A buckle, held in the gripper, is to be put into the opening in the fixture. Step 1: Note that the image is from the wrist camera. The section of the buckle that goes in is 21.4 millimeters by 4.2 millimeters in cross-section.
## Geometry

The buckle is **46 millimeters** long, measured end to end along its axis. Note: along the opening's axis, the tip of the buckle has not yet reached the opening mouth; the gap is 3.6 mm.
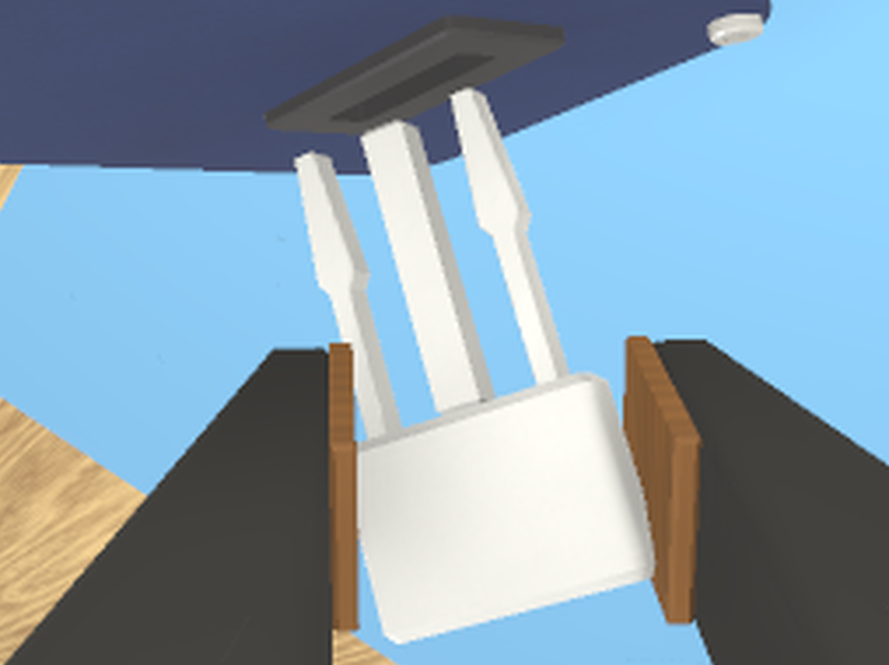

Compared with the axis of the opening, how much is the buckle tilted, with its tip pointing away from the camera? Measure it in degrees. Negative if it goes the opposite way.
3

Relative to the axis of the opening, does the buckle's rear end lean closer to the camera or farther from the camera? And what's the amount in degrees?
3° closer

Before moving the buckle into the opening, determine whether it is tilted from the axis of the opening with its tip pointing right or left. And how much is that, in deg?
8° left

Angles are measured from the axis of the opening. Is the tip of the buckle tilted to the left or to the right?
The tip is tilted to the left.

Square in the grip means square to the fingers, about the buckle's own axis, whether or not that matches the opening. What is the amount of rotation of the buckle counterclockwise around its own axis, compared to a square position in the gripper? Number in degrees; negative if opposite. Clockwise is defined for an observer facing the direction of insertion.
27

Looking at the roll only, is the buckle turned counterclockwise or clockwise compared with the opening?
Clockwise

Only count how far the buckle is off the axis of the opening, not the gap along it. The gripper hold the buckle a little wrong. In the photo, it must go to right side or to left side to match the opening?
Right side

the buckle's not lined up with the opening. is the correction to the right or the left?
to the right
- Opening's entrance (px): [408, 90]
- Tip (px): [388, 128]
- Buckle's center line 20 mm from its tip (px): [444, 327]
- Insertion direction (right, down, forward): [-0.12, -0.96, 0.27]
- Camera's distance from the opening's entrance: 14.8 cm
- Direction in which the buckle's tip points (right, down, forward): [-0.25, -0.92, 0.32]
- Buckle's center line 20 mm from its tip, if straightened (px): [415, 335]
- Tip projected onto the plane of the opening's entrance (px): [383, 92]
